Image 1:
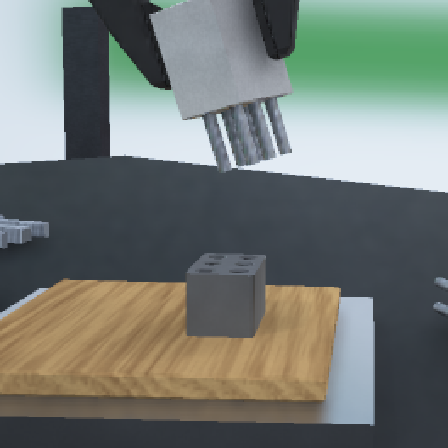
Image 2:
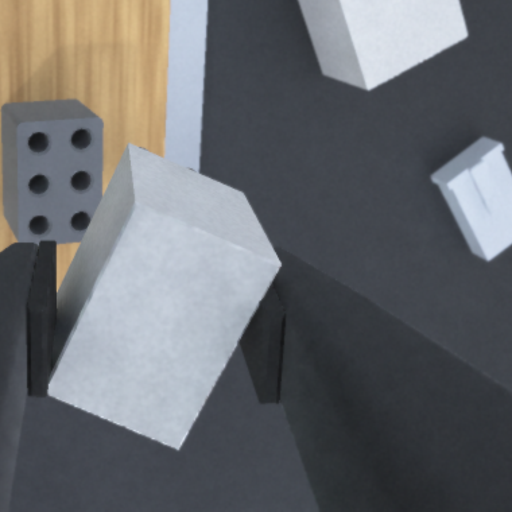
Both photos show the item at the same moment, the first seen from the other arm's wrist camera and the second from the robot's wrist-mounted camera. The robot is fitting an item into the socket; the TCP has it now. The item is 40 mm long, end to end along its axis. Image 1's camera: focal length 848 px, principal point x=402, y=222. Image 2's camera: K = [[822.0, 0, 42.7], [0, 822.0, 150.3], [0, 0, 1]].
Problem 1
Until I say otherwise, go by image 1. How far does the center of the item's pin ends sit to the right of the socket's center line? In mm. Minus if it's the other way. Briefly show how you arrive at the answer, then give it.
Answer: Leading end at x=256, y=162, socket at x=228, y=263
Gap along the axis ≈ 25.1 mm
Pushed straight in, it lands at x=255, y=261
Its miss has a component of 27.8 px right
Scale that way ≈ 4.07 px/mm
Offset = 27.8 / 4.07 = 6.8 mm
So: 6.8

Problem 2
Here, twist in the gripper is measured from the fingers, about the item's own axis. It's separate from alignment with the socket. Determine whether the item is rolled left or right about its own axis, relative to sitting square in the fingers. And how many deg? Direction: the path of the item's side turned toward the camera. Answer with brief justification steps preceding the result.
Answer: Across its leading end, its midline runs from x=240, y=167 to x=274, y=157
Square in the fingers, that would run from x=237, y=168 to x=276, y=156
So it's rolled about 24° left
So: Left, 24°

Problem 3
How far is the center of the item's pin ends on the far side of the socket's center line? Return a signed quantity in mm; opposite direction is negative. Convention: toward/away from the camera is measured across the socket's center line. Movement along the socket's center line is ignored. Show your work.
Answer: Image 1: leading end at x=256, y=162, socket at x=228, y=263
Image 2: leading end at x=141, y=212, socket at x=60, y=183
Let g be the gap along the axis, d the offset away from image 1's camera, and s the offset to the right in image 1
s ≈ 6.8 mm
In image 1 it looks 24.9 mm out along the axis: 0.98 g + 0.21 d = 24.9
In image 2 it looks 11.4 mm out along the axis: 0.41 g - 0.81 d + 0.43 s = 11.4
Solving: g = 24.9 mm, d = 2.2 mm
So: 2.2

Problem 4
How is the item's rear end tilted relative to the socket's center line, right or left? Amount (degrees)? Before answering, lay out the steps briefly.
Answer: Leading end at x=256, y=162
30 mm back along its center line: x=221, y=43
If it were straight, that would be at x=258, y=38
The difference has a component of 37.1 px left
At about 4.22 px/mm, that's 37.1 / 4.22 = 8.8 mm
Its rear end leans asin(8.8 / 30) = 17° that way, so its leading end points right
So: Left, 17°

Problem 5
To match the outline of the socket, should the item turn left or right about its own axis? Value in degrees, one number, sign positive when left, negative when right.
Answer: -24

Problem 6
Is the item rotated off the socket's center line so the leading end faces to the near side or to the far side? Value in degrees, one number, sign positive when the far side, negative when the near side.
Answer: -5

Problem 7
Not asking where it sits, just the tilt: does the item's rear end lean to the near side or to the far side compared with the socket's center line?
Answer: Far side
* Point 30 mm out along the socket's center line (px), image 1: x=228, y=142
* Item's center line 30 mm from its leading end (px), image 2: x=152, y=294
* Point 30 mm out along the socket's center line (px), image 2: x=111, y=247
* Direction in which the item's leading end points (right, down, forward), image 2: [0.07, -0.26, 0.96]
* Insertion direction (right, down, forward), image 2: [-0.23, -0.28, 0.93]
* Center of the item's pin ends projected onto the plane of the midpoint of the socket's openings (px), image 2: x=94, y=164

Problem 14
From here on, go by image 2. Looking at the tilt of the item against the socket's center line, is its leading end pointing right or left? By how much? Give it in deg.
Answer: Right, 18°

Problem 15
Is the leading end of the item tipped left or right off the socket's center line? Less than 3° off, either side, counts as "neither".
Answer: Right

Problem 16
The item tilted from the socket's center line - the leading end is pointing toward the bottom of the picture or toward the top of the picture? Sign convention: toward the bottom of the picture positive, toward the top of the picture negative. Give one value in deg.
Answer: 2

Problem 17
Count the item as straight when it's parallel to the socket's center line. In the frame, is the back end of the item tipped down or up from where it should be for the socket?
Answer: up
